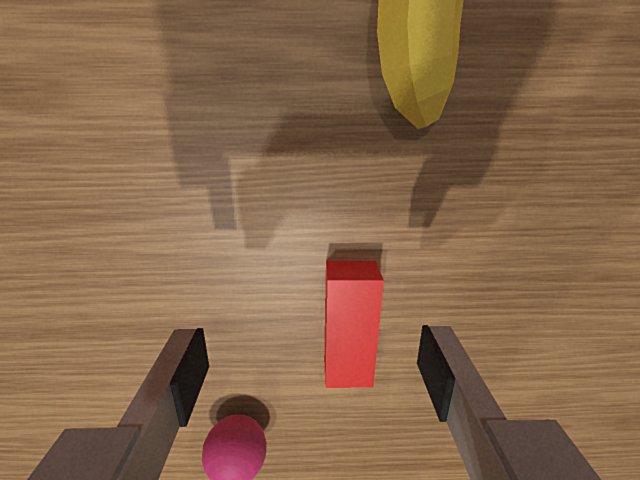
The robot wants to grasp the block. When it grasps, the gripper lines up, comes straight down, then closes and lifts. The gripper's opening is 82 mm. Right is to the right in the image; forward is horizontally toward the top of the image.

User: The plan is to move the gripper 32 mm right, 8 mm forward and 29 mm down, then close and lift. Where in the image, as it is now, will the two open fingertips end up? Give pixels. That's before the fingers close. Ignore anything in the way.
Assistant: (293, 288) and (471, 286)

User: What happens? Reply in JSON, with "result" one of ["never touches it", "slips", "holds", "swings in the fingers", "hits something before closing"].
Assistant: {"result": "never touches it"}
